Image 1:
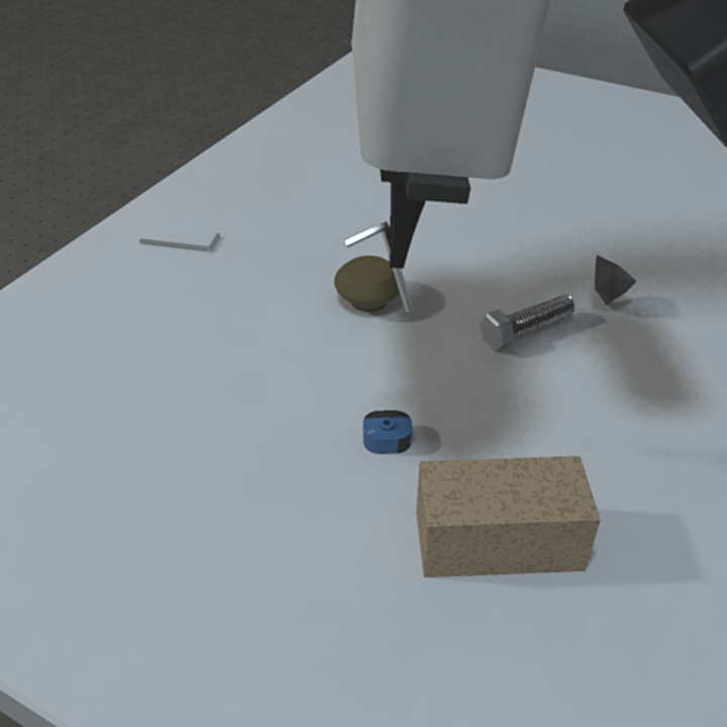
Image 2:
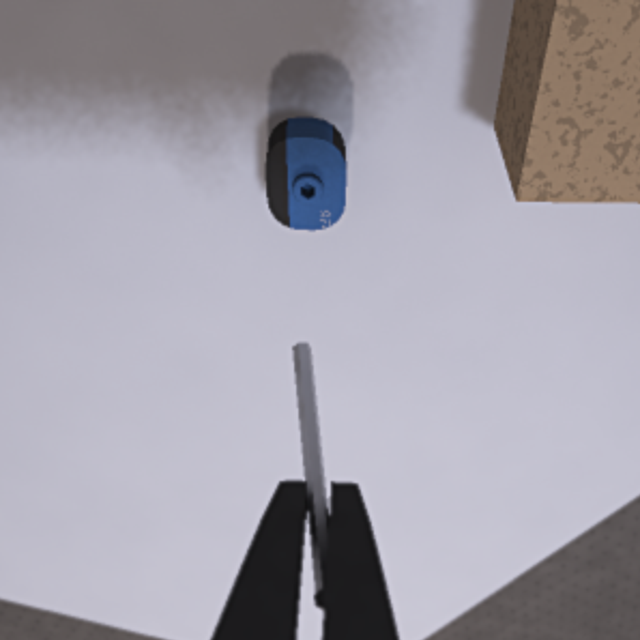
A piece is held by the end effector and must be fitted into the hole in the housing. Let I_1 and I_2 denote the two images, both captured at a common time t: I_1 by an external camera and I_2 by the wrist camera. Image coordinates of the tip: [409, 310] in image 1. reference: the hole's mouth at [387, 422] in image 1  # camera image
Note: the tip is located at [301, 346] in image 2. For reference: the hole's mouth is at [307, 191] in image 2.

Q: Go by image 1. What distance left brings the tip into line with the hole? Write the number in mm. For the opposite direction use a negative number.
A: 8.1
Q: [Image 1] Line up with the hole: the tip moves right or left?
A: left
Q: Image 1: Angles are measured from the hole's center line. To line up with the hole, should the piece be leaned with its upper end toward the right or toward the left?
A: Its upper end should be leaned toward the right.
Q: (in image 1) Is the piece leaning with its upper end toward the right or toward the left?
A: Its upper end is leaning toward the left.
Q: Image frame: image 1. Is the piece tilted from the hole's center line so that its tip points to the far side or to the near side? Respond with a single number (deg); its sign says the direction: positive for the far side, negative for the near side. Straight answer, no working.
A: 7
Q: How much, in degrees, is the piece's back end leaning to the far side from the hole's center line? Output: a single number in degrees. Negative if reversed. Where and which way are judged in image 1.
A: -7
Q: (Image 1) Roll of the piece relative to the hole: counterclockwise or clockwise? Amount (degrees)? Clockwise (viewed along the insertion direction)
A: Unclear from this view: somewhere between 10 degrees counterclockwise and 46 degrees counterclockwise. A closer look or another angle would help.
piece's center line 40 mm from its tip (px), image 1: [387, 236]
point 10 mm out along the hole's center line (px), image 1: [387, 406]
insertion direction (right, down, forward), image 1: [0.00, 0.75, 0.66]
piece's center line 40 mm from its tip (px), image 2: [323, 568]
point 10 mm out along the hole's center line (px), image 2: [307, 214]
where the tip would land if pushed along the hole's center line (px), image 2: [308, 157]
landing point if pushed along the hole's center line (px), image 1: [404, 422]
